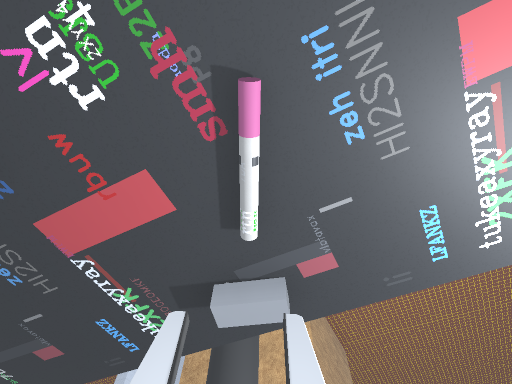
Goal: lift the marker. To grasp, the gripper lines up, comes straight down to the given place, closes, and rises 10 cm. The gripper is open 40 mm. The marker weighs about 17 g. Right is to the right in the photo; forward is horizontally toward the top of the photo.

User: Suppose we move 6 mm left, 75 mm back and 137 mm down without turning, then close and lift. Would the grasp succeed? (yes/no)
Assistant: no
